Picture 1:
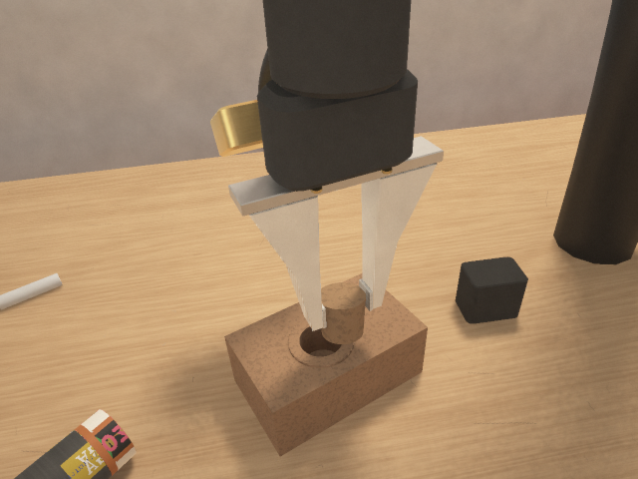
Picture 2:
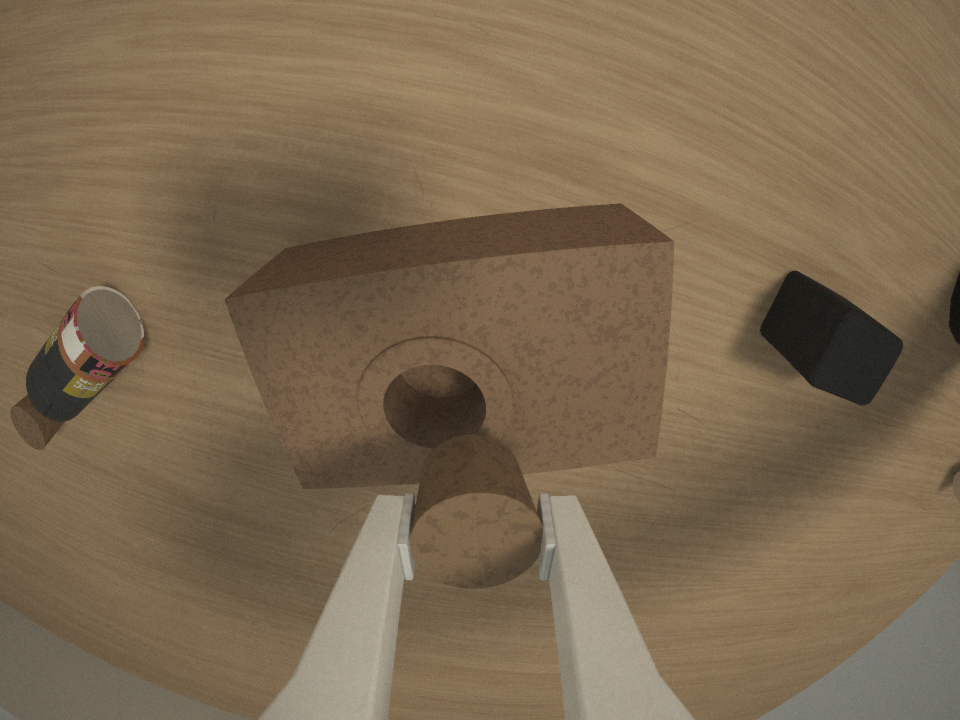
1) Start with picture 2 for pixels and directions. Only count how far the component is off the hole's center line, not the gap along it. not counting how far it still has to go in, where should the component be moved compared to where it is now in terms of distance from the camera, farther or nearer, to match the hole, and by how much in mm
nearer, 9.9 mm
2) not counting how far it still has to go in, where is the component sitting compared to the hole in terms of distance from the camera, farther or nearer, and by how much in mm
farther, 9.9 mm
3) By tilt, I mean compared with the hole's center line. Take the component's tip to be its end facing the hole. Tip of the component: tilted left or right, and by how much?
Left by 3°
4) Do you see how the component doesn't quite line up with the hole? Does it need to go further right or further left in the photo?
It needs to go further left.
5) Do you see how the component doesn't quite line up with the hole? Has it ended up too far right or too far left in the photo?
It's ended up too far right.
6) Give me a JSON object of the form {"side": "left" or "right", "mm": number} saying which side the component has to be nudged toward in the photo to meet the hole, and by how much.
{"side": "left", "mm": 10.0}
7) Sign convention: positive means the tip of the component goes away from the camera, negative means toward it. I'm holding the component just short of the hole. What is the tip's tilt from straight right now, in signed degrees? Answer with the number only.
9
